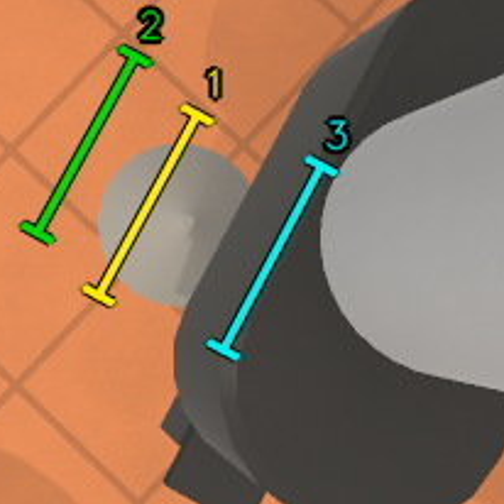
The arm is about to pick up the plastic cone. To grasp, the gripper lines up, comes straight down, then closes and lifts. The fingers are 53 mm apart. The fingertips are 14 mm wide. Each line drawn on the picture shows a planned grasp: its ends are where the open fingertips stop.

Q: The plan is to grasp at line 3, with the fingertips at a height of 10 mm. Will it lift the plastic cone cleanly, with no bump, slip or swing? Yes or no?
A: No
